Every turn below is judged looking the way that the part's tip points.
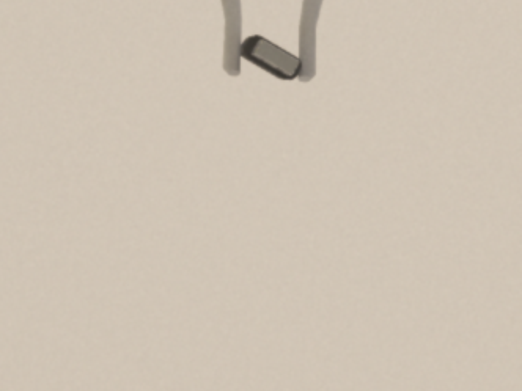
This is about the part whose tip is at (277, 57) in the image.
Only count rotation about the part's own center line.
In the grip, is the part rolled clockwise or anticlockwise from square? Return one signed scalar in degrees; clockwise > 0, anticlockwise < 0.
-25
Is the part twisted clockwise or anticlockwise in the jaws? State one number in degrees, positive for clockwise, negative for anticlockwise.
-25
